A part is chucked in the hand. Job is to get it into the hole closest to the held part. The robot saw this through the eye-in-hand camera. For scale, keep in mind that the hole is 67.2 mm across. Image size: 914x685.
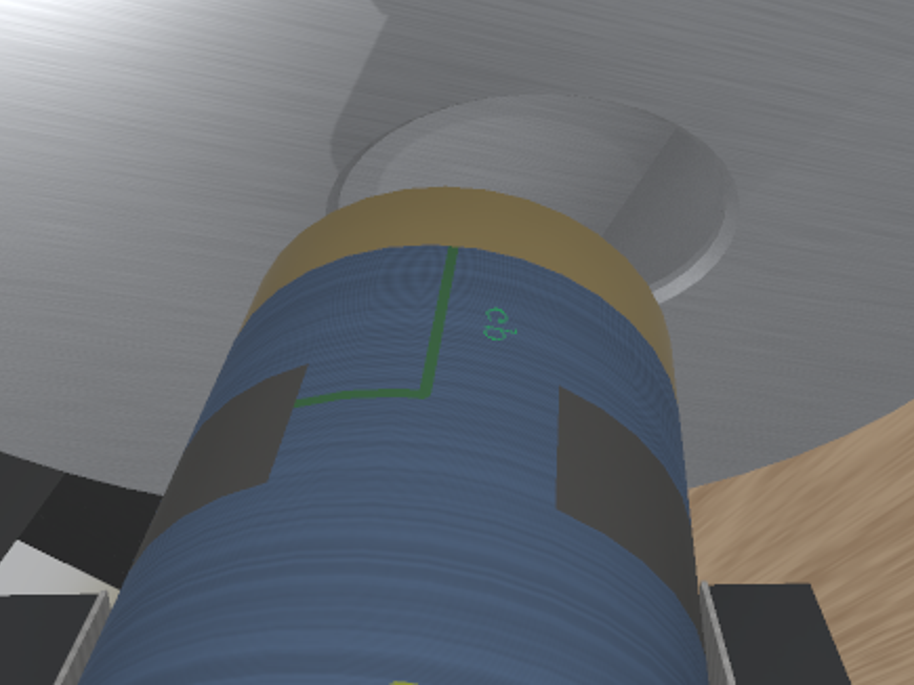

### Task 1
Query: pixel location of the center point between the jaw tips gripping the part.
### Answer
[409, 666]
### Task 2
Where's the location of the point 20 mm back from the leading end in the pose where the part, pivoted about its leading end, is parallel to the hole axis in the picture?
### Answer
[458, 484]
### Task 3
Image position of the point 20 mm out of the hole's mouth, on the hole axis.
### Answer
[535, 334]
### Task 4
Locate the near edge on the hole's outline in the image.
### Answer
[536, 103]
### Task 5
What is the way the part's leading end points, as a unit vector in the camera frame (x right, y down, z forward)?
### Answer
[0.07, -0.52, 0.85]
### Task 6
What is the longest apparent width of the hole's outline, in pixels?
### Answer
389
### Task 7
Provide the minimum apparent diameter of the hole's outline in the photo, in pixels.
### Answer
222
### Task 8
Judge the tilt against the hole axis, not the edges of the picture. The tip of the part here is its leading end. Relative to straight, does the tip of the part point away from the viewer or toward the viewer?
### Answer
away
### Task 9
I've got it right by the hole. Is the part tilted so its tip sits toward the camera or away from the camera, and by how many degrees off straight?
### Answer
Tip away from the camera, 21°
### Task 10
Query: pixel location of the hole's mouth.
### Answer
[532, 232]
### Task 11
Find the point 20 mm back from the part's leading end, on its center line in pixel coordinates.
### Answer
[444, 455]
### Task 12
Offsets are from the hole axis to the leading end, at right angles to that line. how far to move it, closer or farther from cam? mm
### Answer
farther, 5 mm
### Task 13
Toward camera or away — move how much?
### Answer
5 mm away from the camera.
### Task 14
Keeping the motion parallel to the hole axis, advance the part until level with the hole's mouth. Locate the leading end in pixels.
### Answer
[462, 217]
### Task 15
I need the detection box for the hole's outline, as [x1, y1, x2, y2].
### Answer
[337, 104, 726, 326]
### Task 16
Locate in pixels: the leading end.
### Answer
[460, 357]
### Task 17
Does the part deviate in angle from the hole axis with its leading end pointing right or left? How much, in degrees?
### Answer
5° right
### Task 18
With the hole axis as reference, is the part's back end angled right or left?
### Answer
Left
